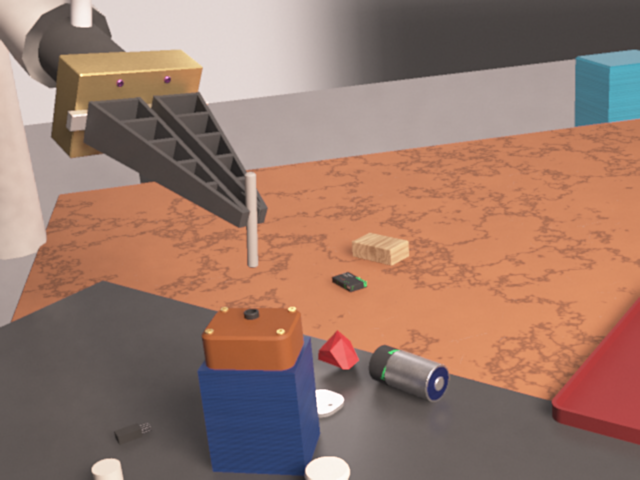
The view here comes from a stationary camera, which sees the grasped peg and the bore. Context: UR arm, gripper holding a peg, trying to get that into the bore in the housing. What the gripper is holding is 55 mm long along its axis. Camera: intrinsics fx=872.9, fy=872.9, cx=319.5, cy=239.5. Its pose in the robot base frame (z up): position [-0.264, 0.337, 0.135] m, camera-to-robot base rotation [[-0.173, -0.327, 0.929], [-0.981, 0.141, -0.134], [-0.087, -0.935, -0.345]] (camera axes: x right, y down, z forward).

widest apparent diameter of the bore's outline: 11 px
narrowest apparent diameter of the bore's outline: 4 px
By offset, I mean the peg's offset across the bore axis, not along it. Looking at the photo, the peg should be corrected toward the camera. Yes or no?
No
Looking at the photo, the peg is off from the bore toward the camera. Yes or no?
Yes
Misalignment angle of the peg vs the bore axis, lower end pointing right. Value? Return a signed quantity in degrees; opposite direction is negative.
-5
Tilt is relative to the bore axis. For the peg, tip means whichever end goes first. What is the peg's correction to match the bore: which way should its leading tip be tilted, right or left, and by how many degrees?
Right, 5 degrees
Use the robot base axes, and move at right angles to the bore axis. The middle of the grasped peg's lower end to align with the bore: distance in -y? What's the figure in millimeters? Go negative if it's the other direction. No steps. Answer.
-3.7
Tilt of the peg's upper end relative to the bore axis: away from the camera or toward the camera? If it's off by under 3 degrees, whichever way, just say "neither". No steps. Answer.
neither
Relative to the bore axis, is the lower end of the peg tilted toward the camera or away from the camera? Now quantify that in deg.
away, 2 degrees
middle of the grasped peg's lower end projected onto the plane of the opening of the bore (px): (258, 315)
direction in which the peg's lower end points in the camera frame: [-0.01, 0.93, 0.36]
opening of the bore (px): (251, 311)
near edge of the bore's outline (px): (251, 313)
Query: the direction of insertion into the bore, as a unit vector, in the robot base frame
[0.00, 0.00, -1.00]
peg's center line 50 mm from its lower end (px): (250, 182)
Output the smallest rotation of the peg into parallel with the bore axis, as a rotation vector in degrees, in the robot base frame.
[-5, 2, 0]
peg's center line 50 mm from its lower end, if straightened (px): (242, 182)
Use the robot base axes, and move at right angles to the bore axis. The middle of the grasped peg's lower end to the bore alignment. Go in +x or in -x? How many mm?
+x, 7.0 mm
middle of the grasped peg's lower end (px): (252, 266)
